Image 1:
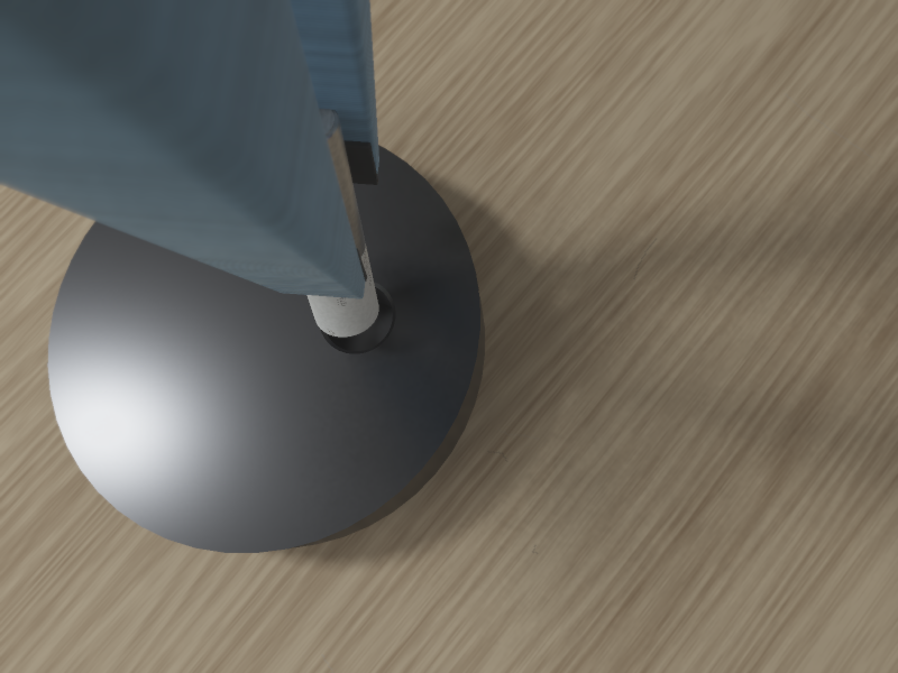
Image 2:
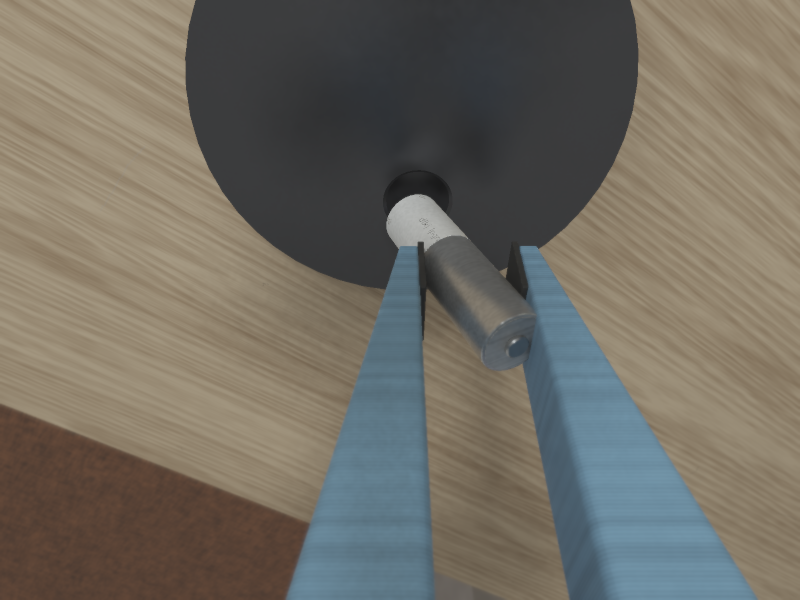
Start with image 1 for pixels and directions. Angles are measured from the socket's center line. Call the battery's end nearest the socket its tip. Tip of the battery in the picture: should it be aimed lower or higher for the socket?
higher

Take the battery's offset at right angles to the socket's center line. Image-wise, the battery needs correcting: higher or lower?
Higher
